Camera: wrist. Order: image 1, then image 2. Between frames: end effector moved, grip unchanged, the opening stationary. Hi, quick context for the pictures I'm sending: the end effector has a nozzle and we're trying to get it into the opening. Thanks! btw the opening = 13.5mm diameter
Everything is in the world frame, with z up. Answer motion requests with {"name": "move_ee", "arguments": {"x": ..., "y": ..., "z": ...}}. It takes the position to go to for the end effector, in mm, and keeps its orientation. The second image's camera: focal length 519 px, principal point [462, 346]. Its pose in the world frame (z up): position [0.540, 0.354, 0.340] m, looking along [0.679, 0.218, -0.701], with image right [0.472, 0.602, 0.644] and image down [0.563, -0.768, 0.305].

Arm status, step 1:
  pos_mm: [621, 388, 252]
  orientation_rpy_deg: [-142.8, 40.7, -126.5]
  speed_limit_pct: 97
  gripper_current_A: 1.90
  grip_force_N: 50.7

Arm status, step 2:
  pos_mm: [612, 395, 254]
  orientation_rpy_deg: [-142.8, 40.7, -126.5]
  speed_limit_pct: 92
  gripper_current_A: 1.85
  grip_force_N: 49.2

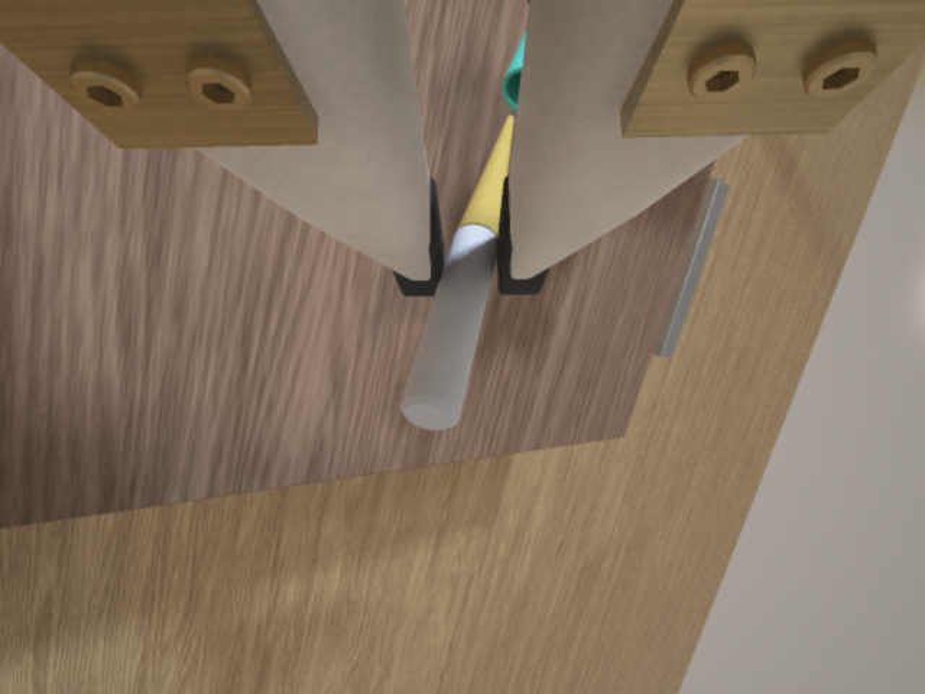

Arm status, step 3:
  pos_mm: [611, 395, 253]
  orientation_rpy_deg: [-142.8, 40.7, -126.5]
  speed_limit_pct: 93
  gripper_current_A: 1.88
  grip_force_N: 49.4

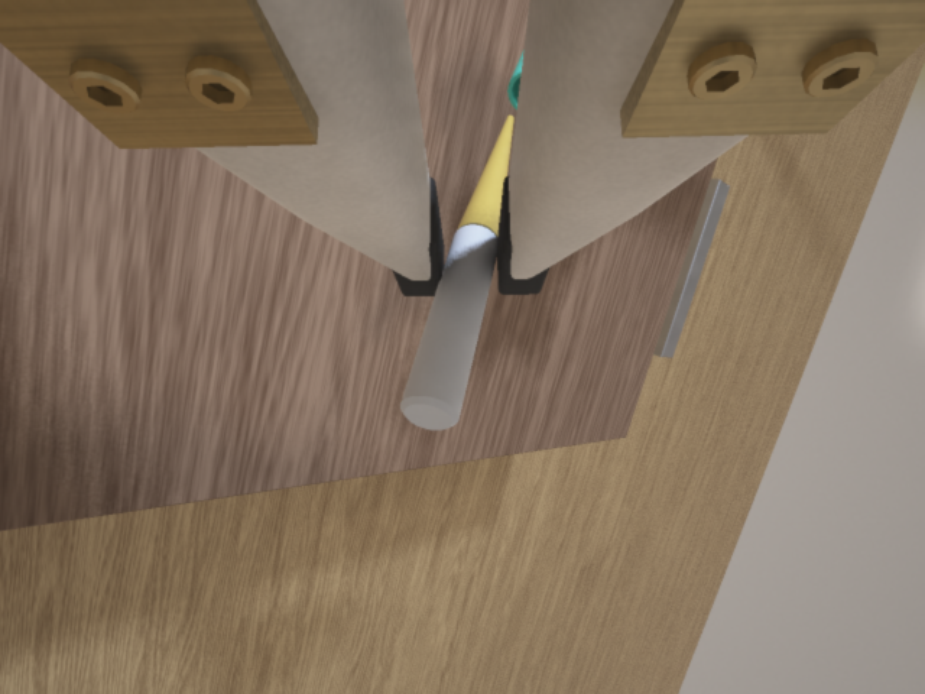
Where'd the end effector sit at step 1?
[621, 388, 252]
